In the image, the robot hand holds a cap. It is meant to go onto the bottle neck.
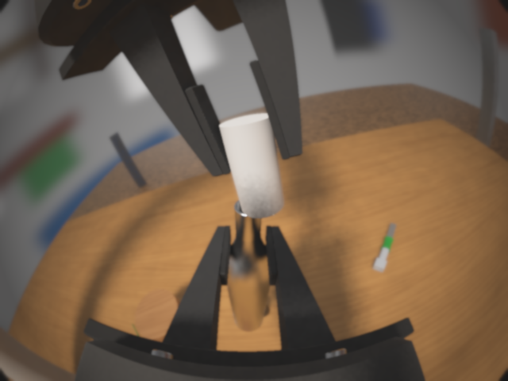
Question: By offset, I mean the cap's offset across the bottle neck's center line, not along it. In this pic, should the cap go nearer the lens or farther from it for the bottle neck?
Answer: Farther

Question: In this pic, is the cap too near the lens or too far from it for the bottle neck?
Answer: Too near

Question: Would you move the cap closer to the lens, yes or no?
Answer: No

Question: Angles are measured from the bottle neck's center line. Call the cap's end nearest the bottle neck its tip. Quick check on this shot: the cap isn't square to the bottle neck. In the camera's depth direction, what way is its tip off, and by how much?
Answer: Toward the camera, 3.6°

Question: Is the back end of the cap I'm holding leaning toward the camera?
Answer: No.

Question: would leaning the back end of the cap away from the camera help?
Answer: no

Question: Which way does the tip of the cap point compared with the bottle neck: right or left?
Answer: Right

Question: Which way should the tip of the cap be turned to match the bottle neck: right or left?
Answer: Left

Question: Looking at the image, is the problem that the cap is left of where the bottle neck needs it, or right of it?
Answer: It's right of it.

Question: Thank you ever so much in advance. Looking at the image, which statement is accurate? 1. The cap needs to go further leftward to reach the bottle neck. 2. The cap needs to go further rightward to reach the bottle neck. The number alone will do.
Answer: 1

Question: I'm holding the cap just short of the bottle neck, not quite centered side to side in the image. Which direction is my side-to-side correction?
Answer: Leftward.
